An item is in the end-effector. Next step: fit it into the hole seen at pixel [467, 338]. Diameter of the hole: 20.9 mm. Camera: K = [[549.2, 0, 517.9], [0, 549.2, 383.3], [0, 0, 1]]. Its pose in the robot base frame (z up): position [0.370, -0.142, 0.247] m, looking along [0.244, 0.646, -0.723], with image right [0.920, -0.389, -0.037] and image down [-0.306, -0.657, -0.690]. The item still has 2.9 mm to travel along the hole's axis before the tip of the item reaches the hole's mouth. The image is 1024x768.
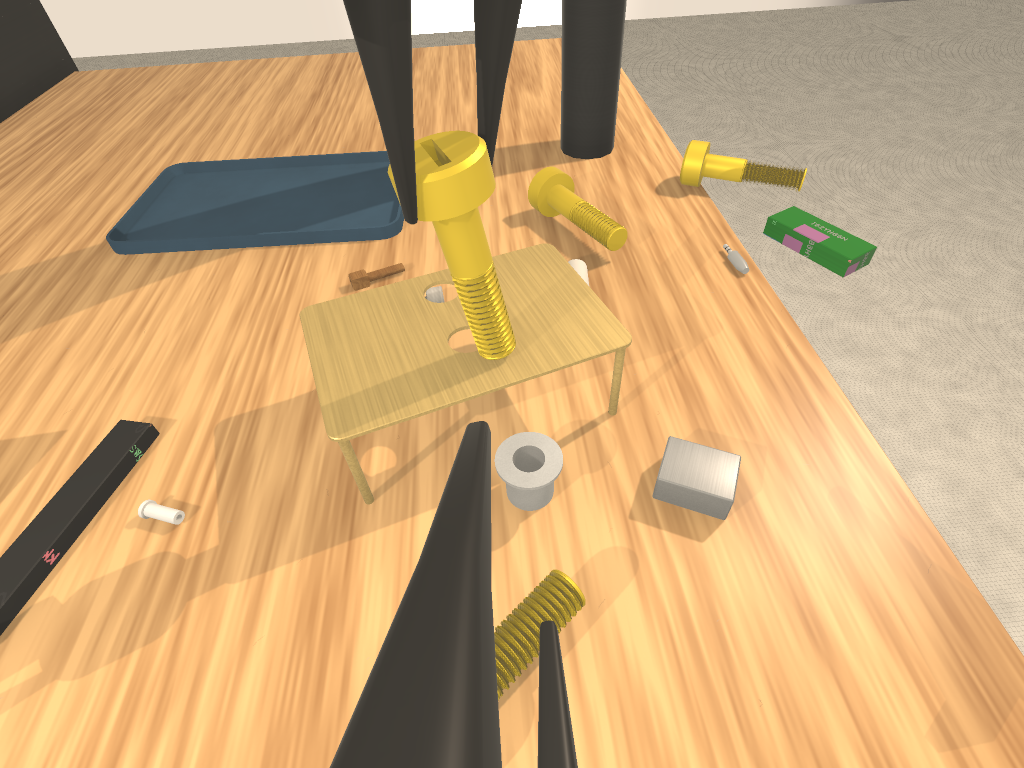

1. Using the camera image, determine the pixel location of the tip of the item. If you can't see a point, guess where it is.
(497, 347)

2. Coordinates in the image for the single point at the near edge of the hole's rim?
(468, 352)

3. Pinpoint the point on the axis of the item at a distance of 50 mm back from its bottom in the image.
(471, 264)

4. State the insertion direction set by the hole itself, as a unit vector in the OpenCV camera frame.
[0.04, 0.69, 0.72]

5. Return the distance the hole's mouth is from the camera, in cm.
28.6 cm

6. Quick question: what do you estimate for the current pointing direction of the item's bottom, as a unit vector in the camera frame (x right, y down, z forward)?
[0.20, 0.67, 0.72]

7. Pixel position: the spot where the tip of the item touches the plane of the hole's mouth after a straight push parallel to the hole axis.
(497, 351)

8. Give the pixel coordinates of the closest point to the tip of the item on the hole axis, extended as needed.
(467, 334)

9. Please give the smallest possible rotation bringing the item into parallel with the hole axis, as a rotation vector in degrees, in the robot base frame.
[3, 9, 0]

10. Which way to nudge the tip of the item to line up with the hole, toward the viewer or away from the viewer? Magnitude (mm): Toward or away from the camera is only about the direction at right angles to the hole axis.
away, 11.8 mm

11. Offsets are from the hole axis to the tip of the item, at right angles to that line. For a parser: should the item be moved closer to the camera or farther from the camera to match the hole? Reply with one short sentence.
It should be moved farther from the camera.

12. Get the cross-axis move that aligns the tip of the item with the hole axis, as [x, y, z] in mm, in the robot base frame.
[-10.7, 15.3, 0.0]

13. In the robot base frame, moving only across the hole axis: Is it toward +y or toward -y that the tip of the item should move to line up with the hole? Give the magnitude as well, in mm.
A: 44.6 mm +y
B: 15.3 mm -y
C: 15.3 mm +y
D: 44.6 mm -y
C

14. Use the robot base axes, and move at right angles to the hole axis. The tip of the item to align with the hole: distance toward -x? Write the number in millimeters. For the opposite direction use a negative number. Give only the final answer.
10.7

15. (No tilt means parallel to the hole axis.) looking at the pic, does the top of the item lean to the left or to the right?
left

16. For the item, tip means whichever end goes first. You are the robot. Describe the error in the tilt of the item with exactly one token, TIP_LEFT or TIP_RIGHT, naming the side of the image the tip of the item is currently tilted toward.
TIP_RIGHT
